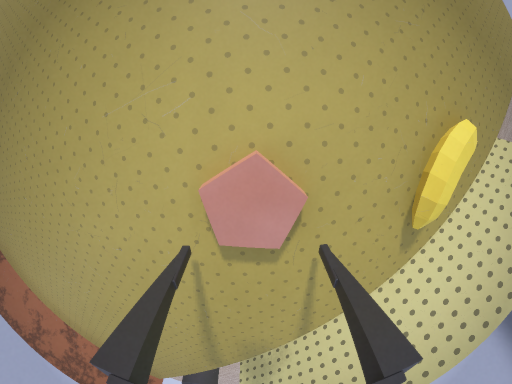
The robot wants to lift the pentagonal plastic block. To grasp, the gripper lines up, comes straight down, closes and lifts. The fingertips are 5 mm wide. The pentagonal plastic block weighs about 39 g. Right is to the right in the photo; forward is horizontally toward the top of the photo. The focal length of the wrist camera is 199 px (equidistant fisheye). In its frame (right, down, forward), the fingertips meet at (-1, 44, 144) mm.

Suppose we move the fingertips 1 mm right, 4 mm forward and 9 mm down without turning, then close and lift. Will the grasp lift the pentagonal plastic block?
Yes.

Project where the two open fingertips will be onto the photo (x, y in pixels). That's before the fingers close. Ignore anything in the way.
(194, 239) and (317, 237)

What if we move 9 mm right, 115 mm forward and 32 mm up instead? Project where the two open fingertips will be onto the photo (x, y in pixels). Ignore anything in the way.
(164, 77) and (376, 83)

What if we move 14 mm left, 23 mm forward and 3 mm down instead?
(170, 221) and (304, 221)

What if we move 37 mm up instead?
(176, 284) and (333, 282)

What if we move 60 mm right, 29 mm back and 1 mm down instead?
(267, 276) and (370, 266)

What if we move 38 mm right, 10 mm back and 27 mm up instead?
(237, 287) and (371, 275)

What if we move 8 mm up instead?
(188, 255) and (321, 254)
